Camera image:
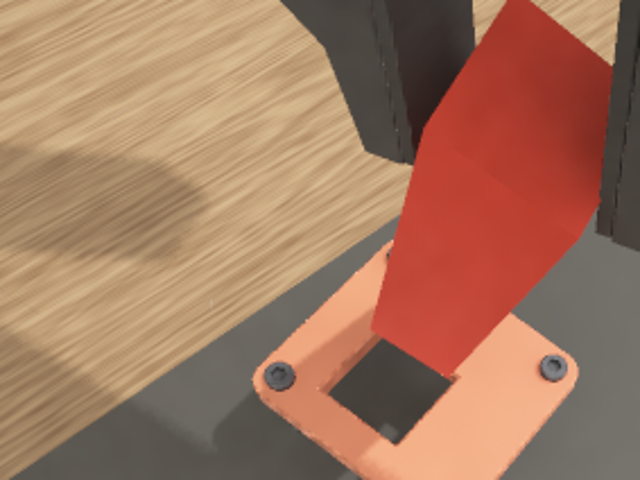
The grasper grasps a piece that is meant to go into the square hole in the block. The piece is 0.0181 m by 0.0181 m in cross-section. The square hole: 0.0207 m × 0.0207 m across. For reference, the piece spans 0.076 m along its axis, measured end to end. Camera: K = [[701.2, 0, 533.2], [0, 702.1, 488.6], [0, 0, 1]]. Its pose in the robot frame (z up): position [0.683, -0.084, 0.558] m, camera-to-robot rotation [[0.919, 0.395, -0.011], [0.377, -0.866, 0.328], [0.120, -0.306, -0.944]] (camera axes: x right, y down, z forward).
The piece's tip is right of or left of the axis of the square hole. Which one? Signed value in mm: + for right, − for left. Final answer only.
9.9
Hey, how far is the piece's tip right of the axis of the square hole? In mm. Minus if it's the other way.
9.9
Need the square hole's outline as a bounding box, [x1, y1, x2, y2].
[320, 322, 457, 445]
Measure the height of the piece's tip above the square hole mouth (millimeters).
12.2 mm
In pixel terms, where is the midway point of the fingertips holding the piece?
(533, 157)
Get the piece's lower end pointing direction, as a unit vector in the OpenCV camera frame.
[-0.29, 0.04, 0.96]
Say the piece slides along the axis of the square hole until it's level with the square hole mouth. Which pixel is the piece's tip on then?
(432, 347)
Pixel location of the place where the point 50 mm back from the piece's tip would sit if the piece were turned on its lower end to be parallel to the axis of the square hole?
(425, 122)
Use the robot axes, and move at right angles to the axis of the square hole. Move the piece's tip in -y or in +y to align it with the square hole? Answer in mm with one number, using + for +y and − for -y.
-11.8
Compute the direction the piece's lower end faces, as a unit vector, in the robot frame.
[-0.26, 0.17, -0.95]
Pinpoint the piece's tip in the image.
(431, 317)
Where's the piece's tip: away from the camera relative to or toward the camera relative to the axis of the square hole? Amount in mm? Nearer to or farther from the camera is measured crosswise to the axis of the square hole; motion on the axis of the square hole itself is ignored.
Away, 7.9 mm
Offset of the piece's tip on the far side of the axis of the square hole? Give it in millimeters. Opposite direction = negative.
7.9
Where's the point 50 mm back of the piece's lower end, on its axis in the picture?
(487, 219)
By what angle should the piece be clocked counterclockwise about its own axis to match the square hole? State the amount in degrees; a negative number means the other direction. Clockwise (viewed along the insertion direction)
-10
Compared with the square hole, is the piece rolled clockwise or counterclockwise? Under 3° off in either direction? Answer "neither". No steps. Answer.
Counterclockwise
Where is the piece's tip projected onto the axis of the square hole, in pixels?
(385, 354)
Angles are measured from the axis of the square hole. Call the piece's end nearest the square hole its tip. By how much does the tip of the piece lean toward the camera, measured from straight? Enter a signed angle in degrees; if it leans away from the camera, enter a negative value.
-17°
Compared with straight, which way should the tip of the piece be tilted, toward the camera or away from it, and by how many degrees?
Toward the camera, 17°
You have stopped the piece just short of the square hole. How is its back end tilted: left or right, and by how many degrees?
Right, 8°
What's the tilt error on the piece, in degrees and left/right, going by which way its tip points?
8° left
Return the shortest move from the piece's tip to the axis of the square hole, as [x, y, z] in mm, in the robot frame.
[-4.6, -11.8, 0.0]
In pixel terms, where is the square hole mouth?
(389, 382)
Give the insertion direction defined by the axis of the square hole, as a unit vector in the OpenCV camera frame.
[-0.12, 0.31, 0.94]
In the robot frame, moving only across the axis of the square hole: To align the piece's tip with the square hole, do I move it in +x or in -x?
-x
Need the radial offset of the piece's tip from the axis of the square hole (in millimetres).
12.7 mm
